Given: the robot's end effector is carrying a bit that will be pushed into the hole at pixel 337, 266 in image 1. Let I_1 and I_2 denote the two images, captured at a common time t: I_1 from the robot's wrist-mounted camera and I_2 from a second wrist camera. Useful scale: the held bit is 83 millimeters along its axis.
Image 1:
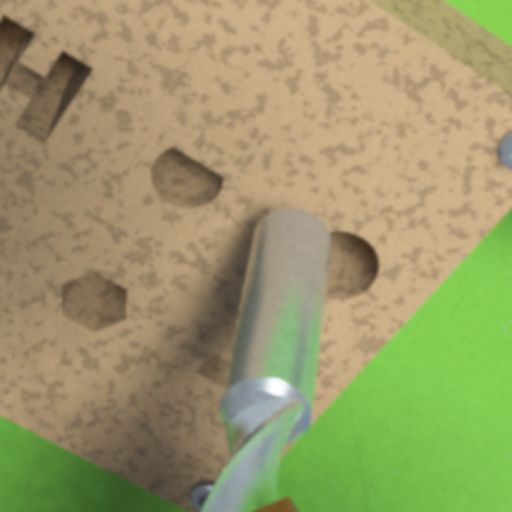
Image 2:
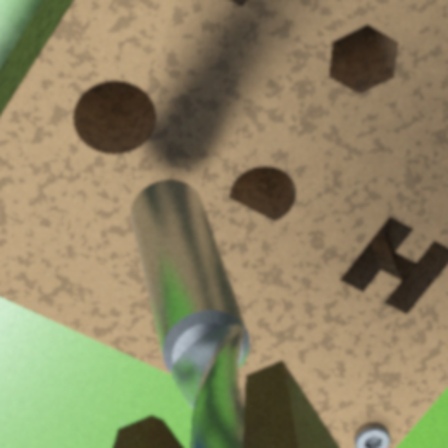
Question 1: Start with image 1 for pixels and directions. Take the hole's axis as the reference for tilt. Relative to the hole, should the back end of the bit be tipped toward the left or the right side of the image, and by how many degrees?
Toward the right side, 5 degrees
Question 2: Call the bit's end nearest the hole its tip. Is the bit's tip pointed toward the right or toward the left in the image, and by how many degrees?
Toward the right, 5°
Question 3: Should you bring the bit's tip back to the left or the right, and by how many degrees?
The left, 5°
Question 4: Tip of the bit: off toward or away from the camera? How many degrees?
Toward, 3°
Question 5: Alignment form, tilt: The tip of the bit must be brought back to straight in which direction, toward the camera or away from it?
The tip must be brought back 3° away from the camera.
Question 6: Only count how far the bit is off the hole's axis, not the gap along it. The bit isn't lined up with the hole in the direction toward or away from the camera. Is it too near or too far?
Too near
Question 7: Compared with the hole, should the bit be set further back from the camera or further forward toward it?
Further back
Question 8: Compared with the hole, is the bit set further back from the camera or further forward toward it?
Further forward
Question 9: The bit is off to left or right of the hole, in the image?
Left
